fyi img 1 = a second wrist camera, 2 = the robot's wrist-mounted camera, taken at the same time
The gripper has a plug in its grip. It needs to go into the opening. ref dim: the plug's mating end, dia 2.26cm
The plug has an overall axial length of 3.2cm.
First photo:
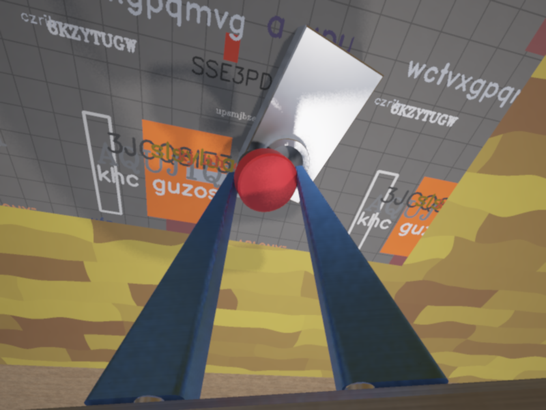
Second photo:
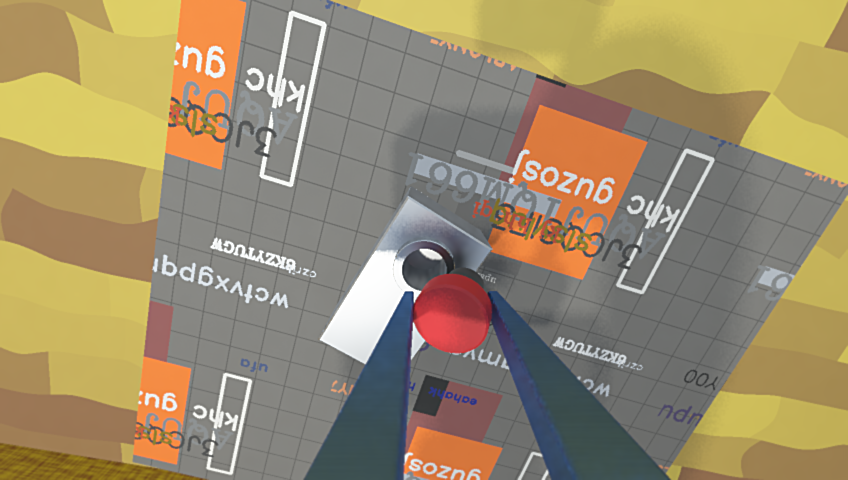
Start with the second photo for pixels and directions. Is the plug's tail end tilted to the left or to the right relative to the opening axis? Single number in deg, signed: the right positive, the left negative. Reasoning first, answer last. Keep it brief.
Leading end at x=464, y=285
30 mm back along its center line: x=449, y=318
If it were straight, that would be at x=473, y=315
The difference has a component of 23.6 px to the left
At about 2.49 px/mm, that's 23.6 / 2.49 = 9.5 mm
Its tail end leans asin(9.5 / 30) = 18° that way, so its leading end points to the right
So: -18

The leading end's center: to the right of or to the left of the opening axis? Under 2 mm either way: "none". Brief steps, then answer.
Leading end at x=464, y=285, opening at x=423, y=270
Gap along the axis ≈ 9.2 mm
Pushed straight in, it lands at x=462, y=278
Its miss has a component of 37.2 px to the right
Scale that way ≈ 1.97 px/mm
Offset = 37.2 / 1.97 = 18.9 mm
So: right

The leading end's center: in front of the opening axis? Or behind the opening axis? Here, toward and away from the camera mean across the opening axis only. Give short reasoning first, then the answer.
The second photo: leading end at x=464, y=285, opening at x=423, y=270
The first photo: leading end at x=253, y=165, opening at x=285, y=162
Let g be the gap along the axis, d the offset away from the second photo's camera, and s the offset to the right in the second photo
s ≈ 18.9 mm
In the second photo it looks 7.4 mm out along the axis: 0.36 g + 0.92 d - 0.14 s = 7.4
In the first photo it looks -1.3 mm out along the axis: 0.41 g - 0.91 d + 0.08 s = -1.3
Solving: g = 9.3 mm, d = 7.3 mm
So: behind

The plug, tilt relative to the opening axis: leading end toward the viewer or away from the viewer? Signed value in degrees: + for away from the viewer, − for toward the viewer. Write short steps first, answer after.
Leading end at x=464, y=285
30 mm back along its center line: x=449, y=318
If it were straight, that would be at x=473, y=315
The difference has a component of 1.3 px away from the viewer
At about 2.23 px/mm, that's 1.3 / 2.23 = 0.6 mm
Its tail end leans asin(0.6 / 30) = 1° that way, so its leading end points toward the viewer
So: -1
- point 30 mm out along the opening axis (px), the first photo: x=288, y=185
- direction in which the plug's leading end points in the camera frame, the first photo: [-0.32, -0.43, 0.84]
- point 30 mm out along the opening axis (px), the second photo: x=424, y=295
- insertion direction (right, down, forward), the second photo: [0.00, -0.27, 0.96]
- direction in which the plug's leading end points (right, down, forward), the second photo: [0.31, -0.32, 0.89]
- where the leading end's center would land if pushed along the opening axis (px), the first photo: x=253, y=159

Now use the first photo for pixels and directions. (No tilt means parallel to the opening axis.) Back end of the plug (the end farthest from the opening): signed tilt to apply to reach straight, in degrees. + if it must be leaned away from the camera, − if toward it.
6°

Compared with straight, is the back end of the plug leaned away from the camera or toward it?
Toward the camera
